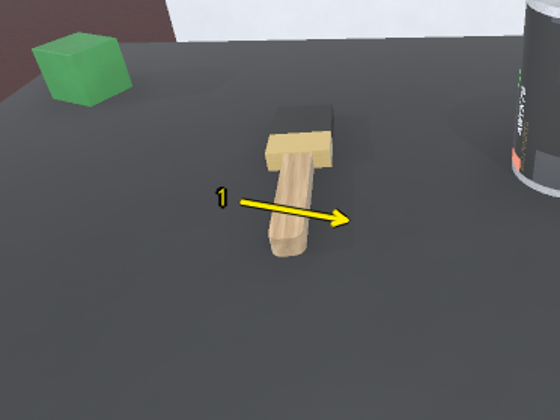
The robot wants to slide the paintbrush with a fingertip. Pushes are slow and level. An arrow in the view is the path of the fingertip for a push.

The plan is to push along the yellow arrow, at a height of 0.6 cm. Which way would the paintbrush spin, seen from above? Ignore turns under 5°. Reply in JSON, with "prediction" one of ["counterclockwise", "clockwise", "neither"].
{"prediction": "counterclockwise"}

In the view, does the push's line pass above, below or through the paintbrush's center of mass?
Below it

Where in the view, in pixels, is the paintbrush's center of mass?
(299, 157)

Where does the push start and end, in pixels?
From (242, 202) to (345, 220)
